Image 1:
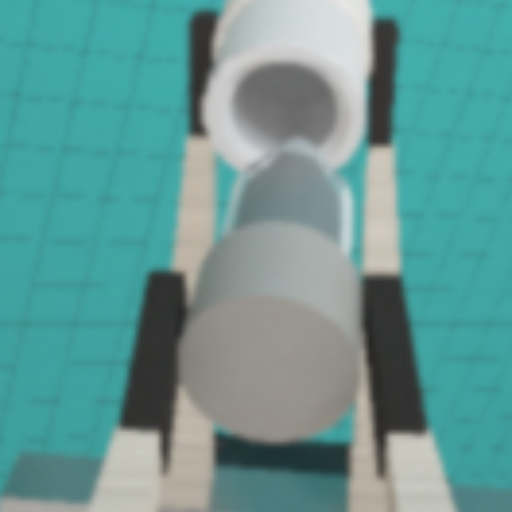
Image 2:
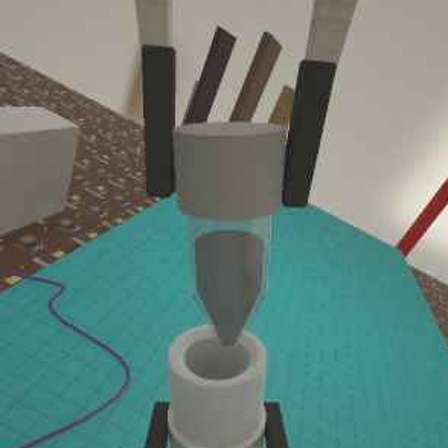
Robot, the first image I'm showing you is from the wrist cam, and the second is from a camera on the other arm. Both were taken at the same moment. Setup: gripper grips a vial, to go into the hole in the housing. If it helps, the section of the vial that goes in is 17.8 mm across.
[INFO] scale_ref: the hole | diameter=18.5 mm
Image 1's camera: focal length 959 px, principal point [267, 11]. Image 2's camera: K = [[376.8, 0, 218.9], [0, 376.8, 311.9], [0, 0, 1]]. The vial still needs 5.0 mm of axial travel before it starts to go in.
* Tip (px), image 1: [299, 149]
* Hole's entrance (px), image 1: [283, 116]
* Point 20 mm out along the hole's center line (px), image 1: [274, 181]
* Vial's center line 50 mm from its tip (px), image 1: [268, 367]
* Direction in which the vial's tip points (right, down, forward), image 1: [0.10, -0.37, 0.92]
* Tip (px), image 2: [228, 344]
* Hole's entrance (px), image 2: [217, 351]
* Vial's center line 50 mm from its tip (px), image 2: [229, 131]
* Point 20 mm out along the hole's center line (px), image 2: [217, 287]
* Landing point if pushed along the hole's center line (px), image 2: [228, 359]
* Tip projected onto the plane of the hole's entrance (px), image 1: [300, 134]
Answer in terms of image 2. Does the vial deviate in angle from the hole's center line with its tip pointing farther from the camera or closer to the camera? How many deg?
Closer, 1 deg
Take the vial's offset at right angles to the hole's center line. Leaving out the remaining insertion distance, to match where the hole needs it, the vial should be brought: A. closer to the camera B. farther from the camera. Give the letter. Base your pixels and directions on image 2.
B
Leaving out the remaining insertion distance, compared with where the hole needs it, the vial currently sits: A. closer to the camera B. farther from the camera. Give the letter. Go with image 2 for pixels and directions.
A
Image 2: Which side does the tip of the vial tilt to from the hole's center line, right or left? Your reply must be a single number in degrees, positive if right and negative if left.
1
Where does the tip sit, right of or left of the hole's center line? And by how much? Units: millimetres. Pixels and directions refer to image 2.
Right, 3.0 mm
